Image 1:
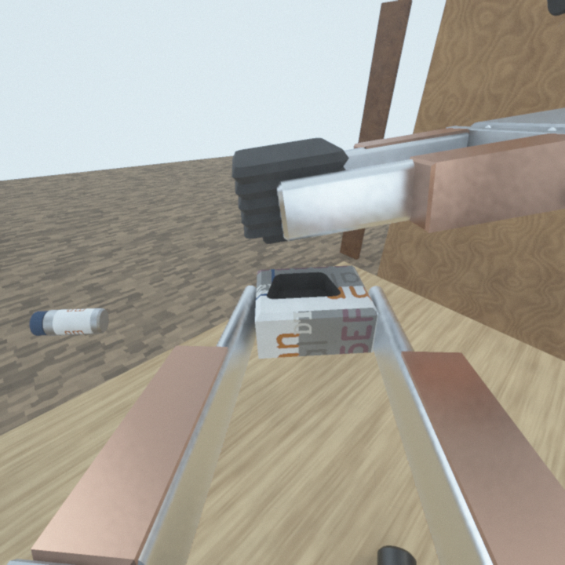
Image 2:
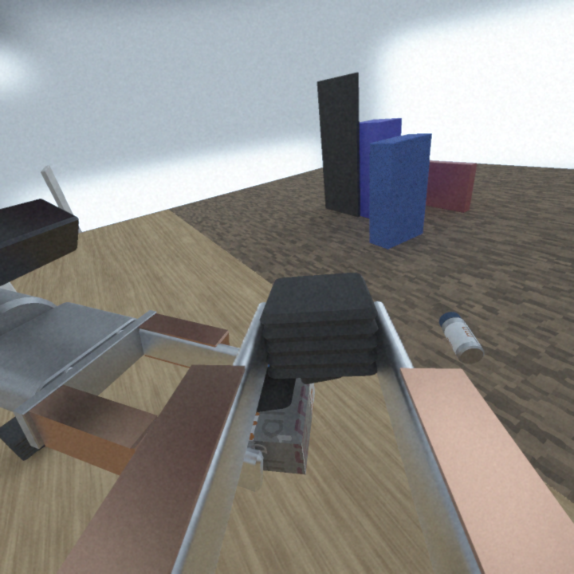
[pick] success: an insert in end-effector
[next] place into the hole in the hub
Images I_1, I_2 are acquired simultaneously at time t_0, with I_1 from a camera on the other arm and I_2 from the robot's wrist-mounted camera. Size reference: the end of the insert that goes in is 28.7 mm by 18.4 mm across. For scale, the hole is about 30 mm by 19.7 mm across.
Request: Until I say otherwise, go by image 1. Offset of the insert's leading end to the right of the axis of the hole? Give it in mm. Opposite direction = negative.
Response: -4.0

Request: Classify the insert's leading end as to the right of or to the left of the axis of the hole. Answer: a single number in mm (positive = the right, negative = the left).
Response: -4.0

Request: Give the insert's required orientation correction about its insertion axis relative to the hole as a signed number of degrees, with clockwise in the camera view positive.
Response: 5°

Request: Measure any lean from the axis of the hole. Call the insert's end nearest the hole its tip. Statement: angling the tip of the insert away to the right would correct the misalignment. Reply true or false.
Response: false

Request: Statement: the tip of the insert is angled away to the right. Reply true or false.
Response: true

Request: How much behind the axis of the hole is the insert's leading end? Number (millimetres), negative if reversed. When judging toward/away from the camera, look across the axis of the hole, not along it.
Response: 23.8

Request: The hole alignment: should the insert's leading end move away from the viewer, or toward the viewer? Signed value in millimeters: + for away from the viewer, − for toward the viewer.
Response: -23.8
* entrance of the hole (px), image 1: (301, 284)
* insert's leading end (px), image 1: (292, 231)
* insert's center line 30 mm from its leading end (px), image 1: (285, 164)
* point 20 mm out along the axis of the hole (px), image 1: (302, 241)
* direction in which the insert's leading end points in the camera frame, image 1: [0.13, 0.83, 0.54]
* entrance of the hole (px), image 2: (273, 388)
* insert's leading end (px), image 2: (322, 364)
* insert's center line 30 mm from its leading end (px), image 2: (317, 303)
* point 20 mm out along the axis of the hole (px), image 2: (268, 355)
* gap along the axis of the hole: 14.0 mm
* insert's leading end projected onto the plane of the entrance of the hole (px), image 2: (324, 387)
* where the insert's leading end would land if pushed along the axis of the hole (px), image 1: (293, 258)

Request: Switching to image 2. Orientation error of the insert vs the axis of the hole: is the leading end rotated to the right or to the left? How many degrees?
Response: 0°

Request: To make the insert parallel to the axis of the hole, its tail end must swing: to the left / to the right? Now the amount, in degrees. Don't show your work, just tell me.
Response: 0°
